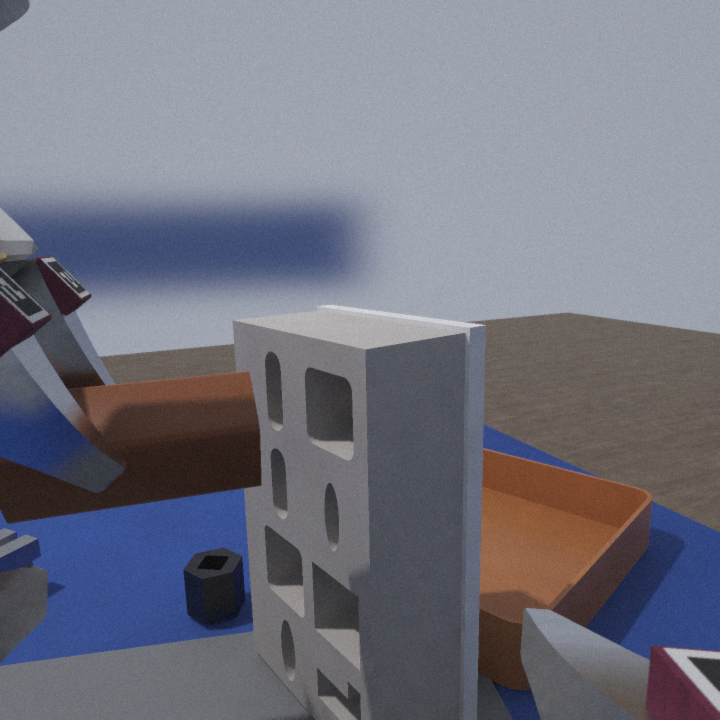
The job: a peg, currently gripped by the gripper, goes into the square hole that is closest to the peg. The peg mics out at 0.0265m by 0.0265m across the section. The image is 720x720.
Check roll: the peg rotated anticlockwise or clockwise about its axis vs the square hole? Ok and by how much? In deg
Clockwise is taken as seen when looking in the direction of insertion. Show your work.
Across its leading end, its midline runs from [250, 398] to [261, 461]
Matched to the square hole, that would run from [251, 415] to [259, 442]
So it's rolled about 27° clockwise
=> 27° clockwise

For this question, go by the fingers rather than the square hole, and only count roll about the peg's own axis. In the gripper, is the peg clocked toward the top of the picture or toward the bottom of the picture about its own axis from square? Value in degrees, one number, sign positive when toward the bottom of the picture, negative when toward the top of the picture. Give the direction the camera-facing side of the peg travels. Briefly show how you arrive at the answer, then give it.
Across its leading end, its midline runs from [250, 398] to [261, 461]
Square in the fingers, that would run from [251, 415] to [259, 442]
So it's rolled about 27° toward the bottom of the picture
=> 27

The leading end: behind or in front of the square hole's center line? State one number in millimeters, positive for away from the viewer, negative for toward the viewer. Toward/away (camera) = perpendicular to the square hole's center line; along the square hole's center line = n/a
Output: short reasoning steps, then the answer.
Leading end at [255, 427], square hole at [328, 412]
Gap along the axis ≈ 28.4 mm
Pushed straight in, it lands at [333, 409]
Its miss has a component of 5.8 px toward the viewer
Scale that way ≈ 1.63 px/mm
Offset = 5.8 / 1.63 = 3.6 mm
=> -3.6

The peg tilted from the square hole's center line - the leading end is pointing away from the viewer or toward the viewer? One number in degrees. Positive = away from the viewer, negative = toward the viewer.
-21

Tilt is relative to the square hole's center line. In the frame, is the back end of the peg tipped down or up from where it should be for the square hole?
up
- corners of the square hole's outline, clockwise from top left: [304, 365], [351, 379], [353, 463], [307, 441]
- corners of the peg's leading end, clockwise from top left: [248, 365], [260, 427], [261, 491], [251, 428]
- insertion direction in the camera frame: [0.79, -0.14, 0.59]
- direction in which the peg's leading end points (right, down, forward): [0.96, -0.10, 0.26]
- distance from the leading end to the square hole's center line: 3.6 mm
